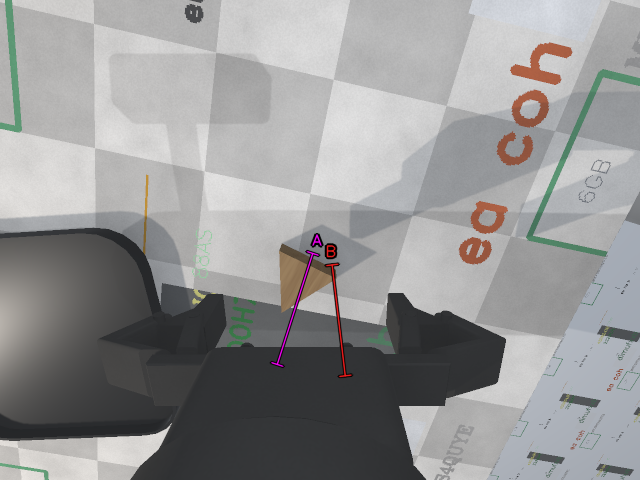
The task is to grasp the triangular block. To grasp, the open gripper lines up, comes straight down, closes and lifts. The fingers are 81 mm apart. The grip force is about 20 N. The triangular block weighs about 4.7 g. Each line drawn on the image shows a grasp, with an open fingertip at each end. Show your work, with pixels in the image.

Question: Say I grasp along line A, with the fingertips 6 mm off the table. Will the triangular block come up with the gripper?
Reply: Open fingertips: (277, 364) and (312, 253)
Way in: clear.
The fingers overlap it by 7 mm from their tips.
Width at the pads: 34 mm
Once gripped, the pads press on it head-on.
Weight: about 4.7 g
Center of mass: (299, 276), 4 mm horizontally from the middle of where it's gripped
The pads can hold that.
Answer: Yes
